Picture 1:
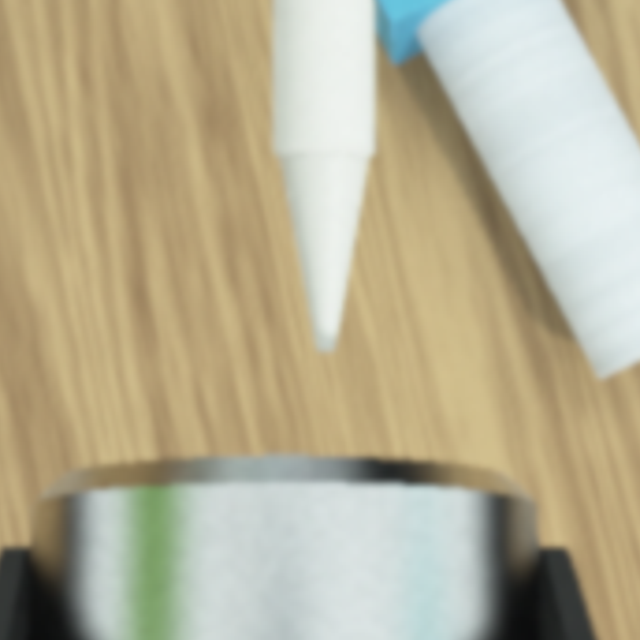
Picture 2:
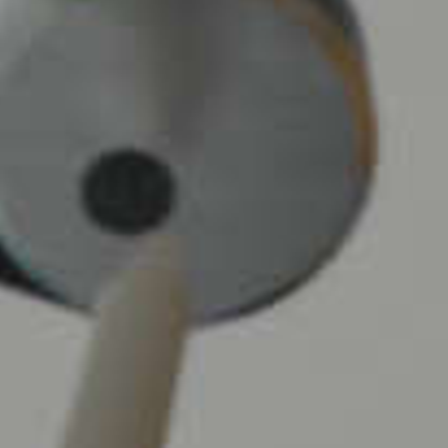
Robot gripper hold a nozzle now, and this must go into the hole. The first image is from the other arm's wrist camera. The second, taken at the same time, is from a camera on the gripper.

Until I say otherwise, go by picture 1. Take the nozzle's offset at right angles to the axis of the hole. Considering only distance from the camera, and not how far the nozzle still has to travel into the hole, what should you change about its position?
Move it closer to the camera
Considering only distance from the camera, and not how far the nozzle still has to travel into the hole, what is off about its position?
It is too far from the camera
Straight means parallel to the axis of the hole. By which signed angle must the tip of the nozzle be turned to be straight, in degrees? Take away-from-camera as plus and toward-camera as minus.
-4.5°
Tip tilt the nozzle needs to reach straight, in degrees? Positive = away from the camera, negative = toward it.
-4.5°
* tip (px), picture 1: (325, 350)
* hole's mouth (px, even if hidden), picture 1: (338, 474)
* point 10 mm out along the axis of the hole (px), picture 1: (336, 354)
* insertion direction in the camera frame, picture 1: [0.00, 0.97, -0.24]
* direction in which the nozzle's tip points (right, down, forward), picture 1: [0.00, 0.99, -0.16]
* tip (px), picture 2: (164, 232)
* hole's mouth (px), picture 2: (127, 192)
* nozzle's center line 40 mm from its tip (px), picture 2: (116, 429)
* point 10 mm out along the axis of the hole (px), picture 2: (124, 233)
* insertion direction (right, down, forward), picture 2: [0.07, -0.41, 0.91]
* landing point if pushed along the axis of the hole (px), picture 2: (166, 187)
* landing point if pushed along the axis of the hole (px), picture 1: (326, 479)
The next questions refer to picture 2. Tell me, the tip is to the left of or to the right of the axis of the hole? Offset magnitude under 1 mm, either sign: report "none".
right
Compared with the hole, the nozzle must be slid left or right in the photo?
Left
